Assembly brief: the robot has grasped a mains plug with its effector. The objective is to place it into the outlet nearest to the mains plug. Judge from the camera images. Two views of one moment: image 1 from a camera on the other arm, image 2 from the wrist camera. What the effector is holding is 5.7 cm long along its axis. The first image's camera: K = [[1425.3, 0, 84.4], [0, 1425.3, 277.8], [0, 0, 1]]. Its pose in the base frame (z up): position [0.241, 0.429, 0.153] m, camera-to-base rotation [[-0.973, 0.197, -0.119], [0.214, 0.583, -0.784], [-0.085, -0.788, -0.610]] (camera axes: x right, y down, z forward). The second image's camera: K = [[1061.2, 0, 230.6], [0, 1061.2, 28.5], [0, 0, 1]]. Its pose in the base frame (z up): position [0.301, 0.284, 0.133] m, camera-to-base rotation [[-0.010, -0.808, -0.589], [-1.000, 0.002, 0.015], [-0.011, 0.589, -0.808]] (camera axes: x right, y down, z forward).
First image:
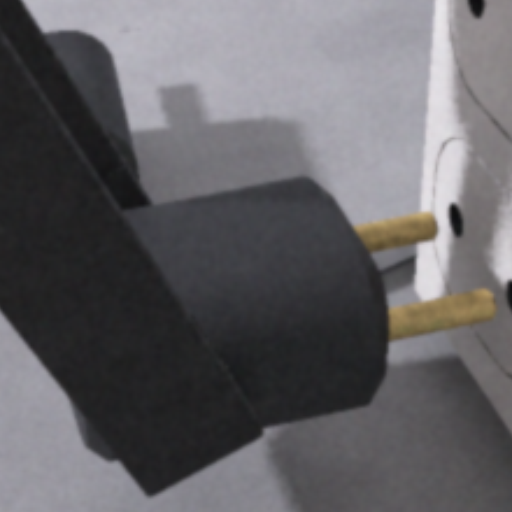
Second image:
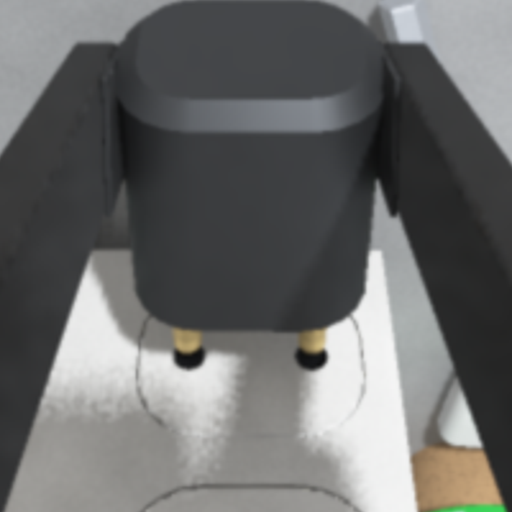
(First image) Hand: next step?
It's lined up and straight, so guide it straight in.
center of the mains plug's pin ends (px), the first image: (461, 262)
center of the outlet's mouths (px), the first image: (484, 257)
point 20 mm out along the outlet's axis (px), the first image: (347, 285)
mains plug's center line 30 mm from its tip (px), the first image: (254, 305)
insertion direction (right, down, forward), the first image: [0.97, -0.20, 0.12]
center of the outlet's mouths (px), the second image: (250, 356)
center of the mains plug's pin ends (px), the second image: (249, 342)
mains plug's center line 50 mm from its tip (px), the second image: (250, 90)
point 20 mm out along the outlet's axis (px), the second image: (250, 269)
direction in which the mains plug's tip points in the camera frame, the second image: [0.01, 0.81, 0.59]
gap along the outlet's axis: 3 mm
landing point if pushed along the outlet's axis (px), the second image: (249, 356)
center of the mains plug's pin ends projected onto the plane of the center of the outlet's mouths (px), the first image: (484, 258)
